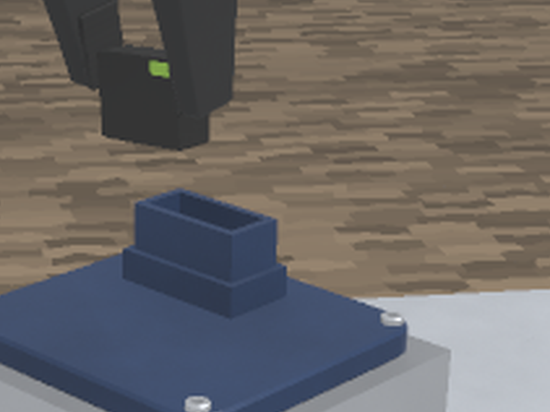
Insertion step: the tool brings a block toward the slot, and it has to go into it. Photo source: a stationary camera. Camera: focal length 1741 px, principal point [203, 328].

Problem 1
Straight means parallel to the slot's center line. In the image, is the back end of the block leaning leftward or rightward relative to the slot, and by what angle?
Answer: Leftward, 4°

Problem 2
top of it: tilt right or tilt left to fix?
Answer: right

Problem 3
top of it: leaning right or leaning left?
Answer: left

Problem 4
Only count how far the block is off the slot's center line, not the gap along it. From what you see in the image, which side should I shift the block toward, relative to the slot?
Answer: The right

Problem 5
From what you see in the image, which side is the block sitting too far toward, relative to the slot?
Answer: The left

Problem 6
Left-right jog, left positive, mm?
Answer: -13 mm

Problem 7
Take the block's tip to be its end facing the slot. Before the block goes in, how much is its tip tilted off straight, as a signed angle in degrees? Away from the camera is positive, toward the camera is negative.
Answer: -4°

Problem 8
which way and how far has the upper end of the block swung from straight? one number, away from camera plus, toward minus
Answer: +4°

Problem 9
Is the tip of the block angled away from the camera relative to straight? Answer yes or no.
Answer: no

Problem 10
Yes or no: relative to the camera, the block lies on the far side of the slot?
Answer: Yes

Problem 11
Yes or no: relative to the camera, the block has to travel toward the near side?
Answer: Yes

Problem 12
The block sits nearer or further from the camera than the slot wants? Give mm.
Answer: Further, 9 mm.
